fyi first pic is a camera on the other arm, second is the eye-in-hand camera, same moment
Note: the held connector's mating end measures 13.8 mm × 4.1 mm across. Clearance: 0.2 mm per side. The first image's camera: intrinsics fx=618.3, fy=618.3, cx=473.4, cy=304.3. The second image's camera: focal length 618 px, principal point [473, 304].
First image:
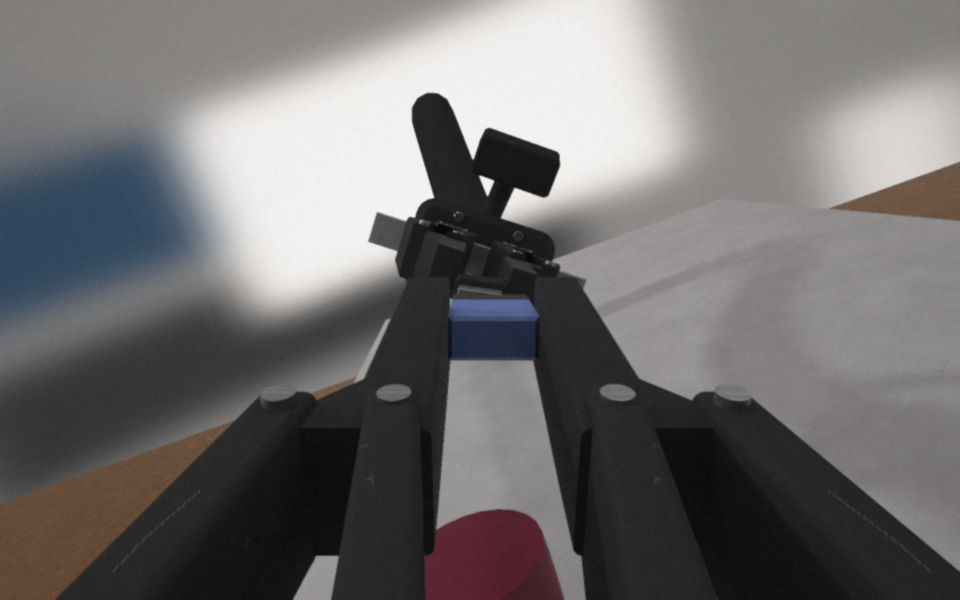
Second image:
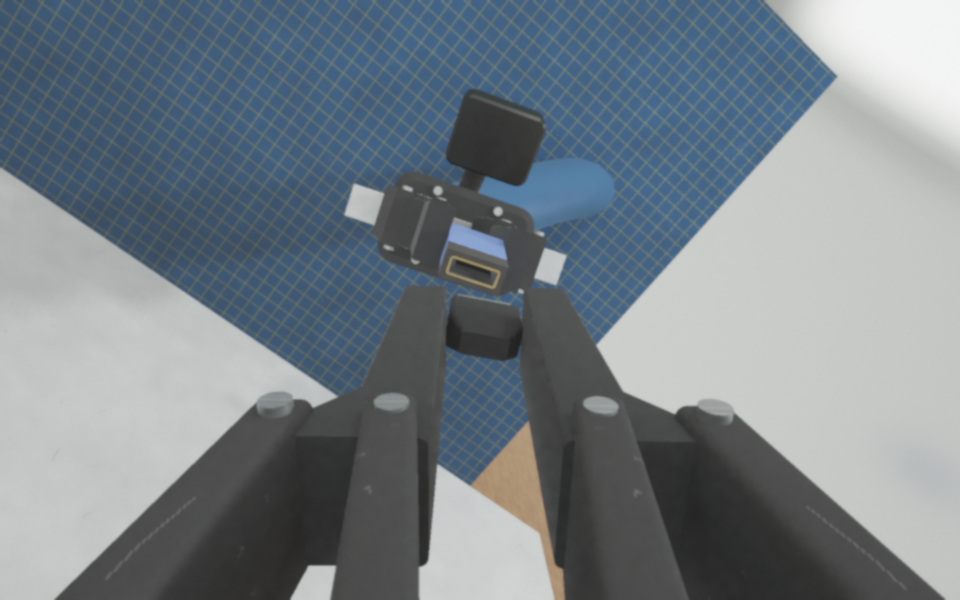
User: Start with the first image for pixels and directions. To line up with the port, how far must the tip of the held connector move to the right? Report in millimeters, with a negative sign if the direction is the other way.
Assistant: +2.4

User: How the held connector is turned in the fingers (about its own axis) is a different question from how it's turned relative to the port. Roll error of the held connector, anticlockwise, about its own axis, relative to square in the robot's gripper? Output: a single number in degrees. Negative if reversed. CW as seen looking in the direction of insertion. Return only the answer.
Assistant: -10

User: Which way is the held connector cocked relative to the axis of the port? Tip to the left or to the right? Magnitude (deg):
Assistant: left, 1 deg

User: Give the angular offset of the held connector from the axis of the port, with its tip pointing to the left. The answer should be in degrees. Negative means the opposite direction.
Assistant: +1

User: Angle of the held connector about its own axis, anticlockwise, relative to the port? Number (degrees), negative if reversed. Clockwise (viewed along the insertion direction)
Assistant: +8

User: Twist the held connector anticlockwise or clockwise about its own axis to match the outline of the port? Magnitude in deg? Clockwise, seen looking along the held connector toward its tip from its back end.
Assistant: clockwise, 8 deg
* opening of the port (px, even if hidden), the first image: [489, 311]
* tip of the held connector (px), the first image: [479, 297]
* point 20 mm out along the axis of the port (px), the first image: [487, 301]
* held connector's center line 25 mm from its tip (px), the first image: [479, 286]
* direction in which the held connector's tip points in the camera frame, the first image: [-0.01, 0.16, -0.99]
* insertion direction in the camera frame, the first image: [0.00, 0.15, -0.99]
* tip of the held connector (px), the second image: [482, 305]
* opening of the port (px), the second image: [473, 272]
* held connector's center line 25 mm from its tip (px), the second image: [484, 342]
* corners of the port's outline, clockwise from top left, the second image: [452, 257], [498, 272], [493, 286], [448, 271]
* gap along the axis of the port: 27.5 mm
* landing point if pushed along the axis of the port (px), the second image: [480, 274]
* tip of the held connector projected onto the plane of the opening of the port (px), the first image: [480, 311]
